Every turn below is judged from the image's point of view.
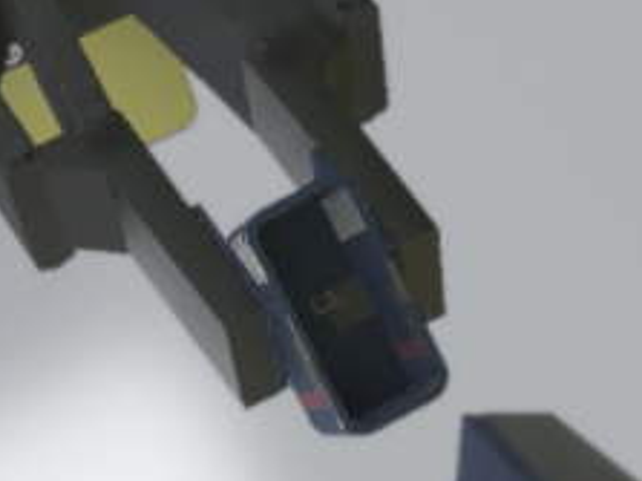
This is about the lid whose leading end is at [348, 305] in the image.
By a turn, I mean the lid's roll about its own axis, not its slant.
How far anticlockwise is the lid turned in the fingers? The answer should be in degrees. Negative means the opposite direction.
3
